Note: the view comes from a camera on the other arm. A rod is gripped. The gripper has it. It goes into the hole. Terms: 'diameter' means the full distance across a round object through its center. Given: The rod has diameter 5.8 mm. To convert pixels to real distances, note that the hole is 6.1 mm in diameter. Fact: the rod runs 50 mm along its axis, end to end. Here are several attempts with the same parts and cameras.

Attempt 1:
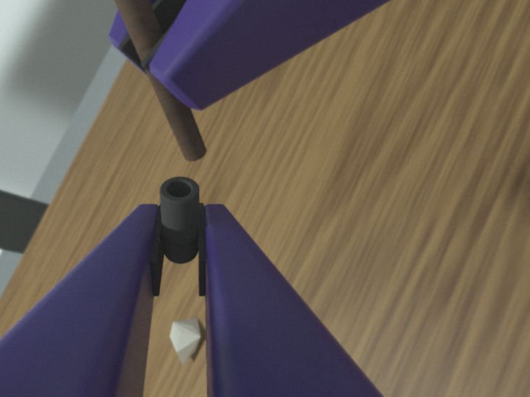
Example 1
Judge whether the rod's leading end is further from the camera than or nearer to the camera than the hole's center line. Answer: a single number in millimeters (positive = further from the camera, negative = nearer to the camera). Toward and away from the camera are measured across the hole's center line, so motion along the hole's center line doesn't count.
+2.9
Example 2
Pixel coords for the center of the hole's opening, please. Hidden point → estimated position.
(179, 188)

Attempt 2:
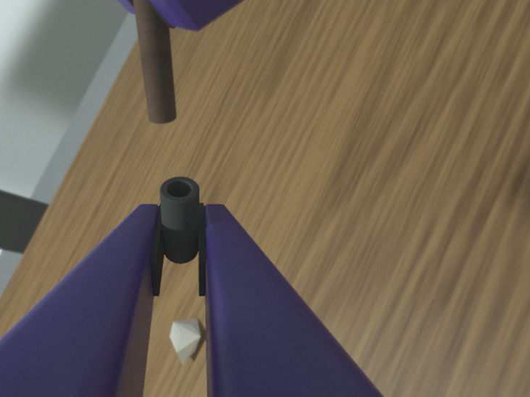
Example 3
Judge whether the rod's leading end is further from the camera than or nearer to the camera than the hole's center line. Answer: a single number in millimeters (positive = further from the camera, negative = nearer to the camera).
-1.9
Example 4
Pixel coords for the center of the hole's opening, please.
(179, 188)
